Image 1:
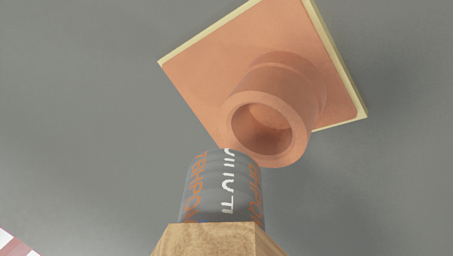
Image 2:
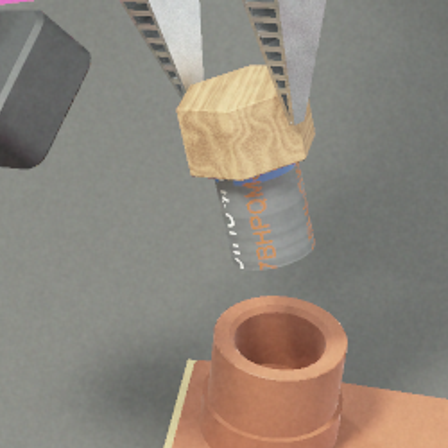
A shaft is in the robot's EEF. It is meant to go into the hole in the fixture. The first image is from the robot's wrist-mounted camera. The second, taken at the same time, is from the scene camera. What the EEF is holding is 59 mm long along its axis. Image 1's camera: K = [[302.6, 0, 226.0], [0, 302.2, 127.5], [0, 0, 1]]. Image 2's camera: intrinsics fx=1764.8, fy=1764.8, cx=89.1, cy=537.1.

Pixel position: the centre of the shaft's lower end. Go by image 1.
(224, 176)
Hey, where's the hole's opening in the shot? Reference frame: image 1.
(259, 132)
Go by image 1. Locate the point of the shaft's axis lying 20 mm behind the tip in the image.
(221, 218)
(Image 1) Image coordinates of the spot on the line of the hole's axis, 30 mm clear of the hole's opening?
(237, 171)
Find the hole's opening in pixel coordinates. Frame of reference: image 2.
(280, 336)
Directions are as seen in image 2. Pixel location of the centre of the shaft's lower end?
(273, 251)
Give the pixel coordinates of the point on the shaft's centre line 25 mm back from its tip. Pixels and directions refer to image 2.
(259, 184)
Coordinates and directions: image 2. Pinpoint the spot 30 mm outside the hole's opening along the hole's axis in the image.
(289, 270)
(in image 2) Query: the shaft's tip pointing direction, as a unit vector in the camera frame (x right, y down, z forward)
[0.24, 0.84, 0.49]
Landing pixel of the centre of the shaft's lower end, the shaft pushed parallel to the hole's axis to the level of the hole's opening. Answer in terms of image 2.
(260, 349)
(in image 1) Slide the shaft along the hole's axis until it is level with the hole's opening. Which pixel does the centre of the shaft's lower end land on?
(260, 116)
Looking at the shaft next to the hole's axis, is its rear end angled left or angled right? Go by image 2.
Left
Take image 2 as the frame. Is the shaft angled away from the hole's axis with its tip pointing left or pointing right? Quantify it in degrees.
Right, 18 deg
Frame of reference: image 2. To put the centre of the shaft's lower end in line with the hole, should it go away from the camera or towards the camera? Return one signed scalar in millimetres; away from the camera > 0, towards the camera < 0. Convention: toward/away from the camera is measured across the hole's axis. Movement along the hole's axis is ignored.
+8.5
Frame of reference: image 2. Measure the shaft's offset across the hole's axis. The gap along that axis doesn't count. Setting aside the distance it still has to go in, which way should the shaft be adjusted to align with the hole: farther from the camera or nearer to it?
Farther
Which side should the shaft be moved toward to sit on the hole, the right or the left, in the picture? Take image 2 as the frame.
right
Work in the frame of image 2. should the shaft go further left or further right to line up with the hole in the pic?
further right
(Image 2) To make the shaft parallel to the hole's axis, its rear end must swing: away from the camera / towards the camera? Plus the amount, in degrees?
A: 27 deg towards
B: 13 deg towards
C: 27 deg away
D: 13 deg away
B
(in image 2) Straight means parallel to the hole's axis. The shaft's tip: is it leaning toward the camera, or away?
toward
